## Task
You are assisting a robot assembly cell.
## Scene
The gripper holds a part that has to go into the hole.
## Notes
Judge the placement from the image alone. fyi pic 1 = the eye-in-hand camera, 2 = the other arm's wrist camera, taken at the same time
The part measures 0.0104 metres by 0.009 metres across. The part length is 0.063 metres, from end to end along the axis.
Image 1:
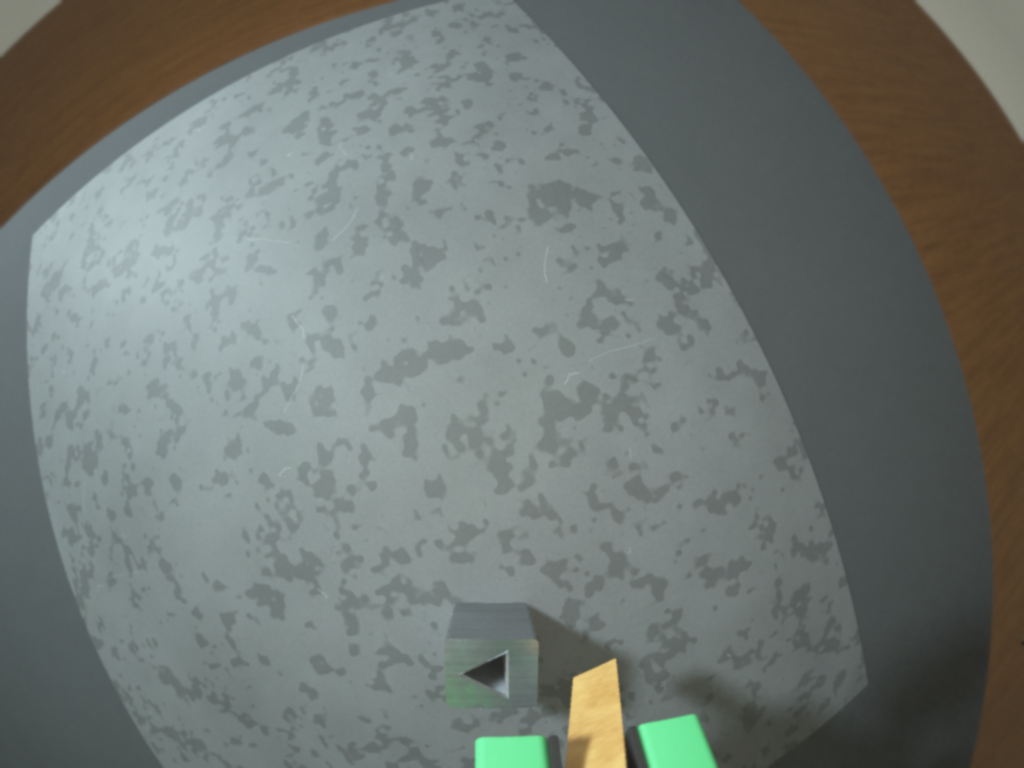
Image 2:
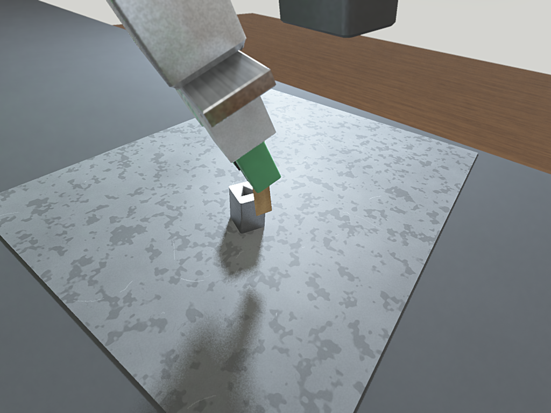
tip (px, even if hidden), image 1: (600, 676)
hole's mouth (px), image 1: (491, 675)
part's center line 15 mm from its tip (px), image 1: (601, 713)
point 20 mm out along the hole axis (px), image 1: (492, 723)
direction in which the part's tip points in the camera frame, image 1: [0.17, 0.12, 0.98]
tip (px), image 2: (262, 212)
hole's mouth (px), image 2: (247, 191)
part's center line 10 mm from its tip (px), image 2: (260, 197)
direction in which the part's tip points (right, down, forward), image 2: [0.09, 0.87, 0.49]
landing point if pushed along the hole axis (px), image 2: (262, 213)
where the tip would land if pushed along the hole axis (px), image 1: (599, 674)
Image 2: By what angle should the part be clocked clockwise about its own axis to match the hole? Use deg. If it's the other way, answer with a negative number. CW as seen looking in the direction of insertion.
0.5
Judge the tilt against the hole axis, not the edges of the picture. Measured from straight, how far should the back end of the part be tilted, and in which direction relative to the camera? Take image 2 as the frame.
9.8°, toward the camera
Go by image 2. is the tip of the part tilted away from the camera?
no
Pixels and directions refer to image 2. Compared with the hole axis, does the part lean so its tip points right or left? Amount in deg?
right, 7.9 degrees
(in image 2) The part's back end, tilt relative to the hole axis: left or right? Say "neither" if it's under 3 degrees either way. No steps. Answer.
left
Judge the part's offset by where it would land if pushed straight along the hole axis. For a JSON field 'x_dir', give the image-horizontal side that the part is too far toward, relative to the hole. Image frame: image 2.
right
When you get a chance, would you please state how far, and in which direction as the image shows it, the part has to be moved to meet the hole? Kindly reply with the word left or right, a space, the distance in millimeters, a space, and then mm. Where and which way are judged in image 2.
left 9.3 mm
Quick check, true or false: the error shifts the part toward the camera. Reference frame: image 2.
True
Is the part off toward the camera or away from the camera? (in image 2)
toward the camera
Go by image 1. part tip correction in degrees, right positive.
-12.6
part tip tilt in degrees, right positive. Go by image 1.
12.6
